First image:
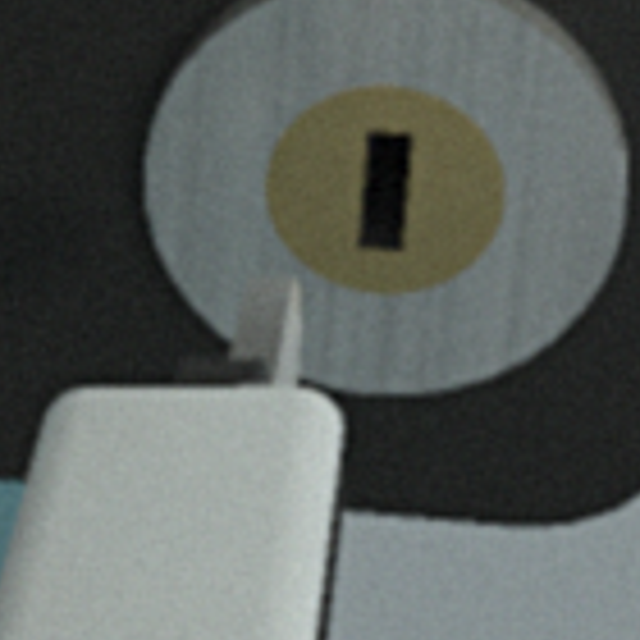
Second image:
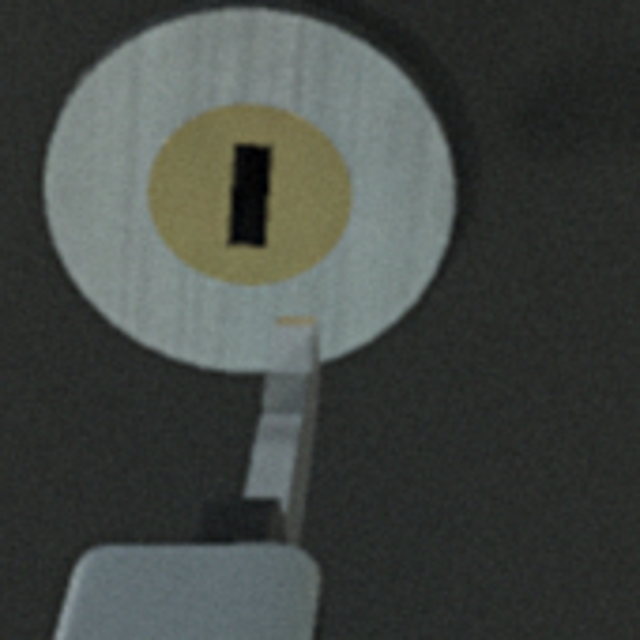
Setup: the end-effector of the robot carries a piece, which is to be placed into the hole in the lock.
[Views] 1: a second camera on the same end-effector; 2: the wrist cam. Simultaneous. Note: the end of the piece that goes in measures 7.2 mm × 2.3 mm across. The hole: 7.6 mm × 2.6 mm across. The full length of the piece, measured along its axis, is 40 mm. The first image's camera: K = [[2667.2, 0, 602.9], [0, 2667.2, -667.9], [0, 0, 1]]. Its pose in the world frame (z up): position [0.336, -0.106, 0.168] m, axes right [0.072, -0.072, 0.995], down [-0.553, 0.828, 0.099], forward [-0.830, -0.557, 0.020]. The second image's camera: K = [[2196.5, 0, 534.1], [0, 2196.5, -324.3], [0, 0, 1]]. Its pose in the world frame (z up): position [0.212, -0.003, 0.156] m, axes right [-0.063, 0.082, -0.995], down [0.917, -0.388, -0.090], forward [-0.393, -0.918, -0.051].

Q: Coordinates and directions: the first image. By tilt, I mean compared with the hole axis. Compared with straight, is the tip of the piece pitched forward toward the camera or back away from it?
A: The tip is pitched back away from the camera.
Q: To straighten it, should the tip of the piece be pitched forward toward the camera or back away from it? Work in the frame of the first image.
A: The tip should be pitched forward toward the camera.
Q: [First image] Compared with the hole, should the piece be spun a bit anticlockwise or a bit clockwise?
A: clockwise
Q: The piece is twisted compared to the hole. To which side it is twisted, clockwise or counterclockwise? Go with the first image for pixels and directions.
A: Counterclockwise
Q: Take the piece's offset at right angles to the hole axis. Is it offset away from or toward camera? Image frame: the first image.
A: Toward
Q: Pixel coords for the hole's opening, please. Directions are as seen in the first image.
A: (385, 191)
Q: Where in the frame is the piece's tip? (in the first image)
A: (277, 316)
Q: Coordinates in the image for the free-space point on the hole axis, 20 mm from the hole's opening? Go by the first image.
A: (348, 439)
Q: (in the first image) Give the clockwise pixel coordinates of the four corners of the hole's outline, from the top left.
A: (367, 128), (414, 133), (403, 252), (356, 247)
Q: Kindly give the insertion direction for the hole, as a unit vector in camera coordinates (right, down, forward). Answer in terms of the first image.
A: [0.01, -0.28, 0.96]
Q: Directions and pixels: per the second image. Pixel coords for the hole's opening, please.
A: (250, 195)
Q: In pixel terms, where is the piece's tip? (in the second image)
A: (300, 330)
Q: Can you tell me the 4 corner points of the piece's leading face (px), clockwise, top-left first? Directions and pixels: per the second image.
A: (280, 316), (318, 316), (320, 344), (282, 344)
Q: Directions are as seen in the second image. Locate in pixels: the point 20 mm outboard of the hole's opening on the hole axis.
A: (214, 378)
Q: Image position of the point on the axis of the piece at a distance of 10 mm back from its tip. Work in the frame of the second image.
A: (280, 458)
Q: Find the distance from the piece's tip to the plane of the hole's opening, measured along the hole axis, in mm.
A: 12.9
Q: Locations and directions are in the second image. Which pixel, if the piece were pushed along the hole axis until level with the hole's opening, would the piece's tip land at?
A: (316, 216)
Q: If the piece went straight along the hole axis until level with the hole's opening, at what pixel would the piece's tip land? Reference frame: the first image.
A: (307, 165)
